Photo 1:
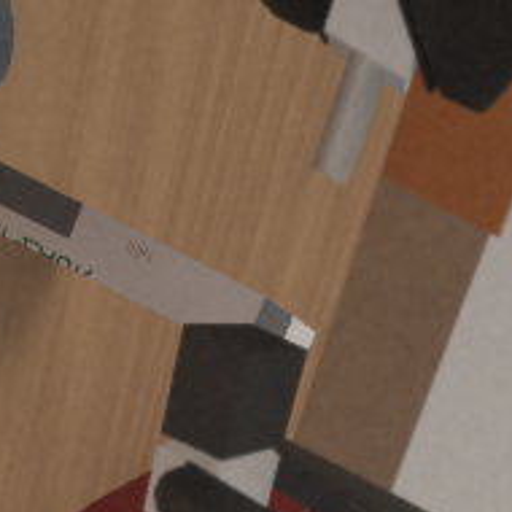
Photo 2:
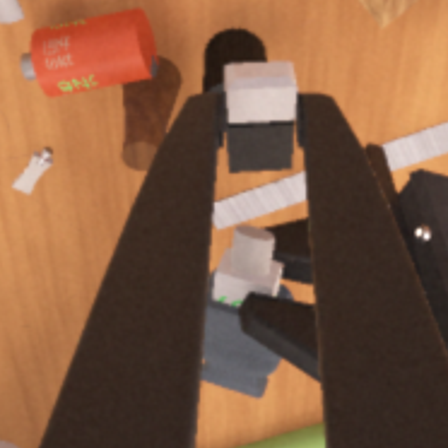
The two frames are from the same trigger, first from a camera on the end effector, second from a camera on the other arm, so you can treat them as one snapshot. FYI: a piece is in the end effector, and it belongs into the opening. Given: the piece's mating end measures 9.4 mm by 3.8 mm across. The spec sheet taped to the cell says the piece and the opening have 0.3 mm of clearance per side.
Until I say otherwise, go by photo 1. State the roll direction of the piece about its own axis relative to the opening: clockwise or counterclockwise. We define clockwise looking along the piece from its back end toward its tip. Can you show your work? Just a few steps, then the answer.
Across its tip, its midline runs from [311, 168] to [344, 186]
Matched to the opening, that would run from [313, 169] to [343, 185]
So it's rolled about 22° counterclockwise
=> counterclockwise
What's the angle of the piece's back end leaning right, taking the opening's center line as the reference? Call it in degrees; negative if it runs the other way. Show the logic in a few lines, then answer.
Tip at [328, 177]
10 mm back along its center line: [362, 82]
If it were straight, that would be at [353, 77]
The difference has a component of 9.4 px right
At about 10.85 px/mm, that's 9.4 / 10.85 = 0.9 mm
Its back end leans asin(0.9 / 10) = 5° that way, so its tip points left
=> 5
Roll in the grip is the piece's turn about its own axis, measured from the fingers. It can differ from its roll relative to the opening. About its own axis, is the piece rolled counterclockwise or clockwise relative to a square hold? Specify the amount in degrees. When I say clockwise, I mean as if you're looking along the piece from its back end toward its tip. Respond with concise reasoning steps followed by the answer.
Across its tip, its midline runs from [311, 168] to [344, 186]
Square in the fingers, that would run from [313, 169] to [343, 185]
So it's rolled about 22° counterclockwise
=> counterclockwise, 22°
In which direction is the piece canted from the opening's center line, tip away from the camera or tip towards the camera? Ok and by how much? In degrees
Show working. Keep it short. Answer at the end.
If it were straight, the piece would be seen about 87° from end-on
It's seen about 90° from end-on
Its back end leans 90 - 87 = 3° away from the camera, so its tip points towards the camera
=> towards, 3°
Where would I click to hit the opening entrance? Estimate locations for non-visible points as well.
[249, 337]
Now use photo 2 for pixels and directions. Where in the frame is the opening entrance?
[258, 158]
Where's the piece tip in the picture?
[254, 232]
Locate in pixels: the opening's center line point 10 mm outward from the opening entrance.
[258, 191]
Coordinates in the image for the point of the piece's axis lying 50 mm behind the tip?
[235, 366]
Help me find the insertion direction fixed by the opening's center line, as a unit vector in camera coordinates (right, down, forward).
[0.02, -0.76, -0.65]
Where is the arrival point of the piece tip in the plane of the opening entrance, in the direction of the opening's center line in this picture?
[255, 171]
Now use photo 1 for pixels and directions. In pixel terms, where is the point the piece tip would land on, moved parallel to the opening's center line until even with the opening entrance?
[283, 350]
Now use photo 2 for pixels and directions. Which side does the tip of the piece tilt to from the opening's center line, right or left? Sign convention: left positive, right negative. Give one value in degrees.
-5
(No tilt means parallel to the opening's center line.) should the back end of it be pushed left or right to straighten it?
right
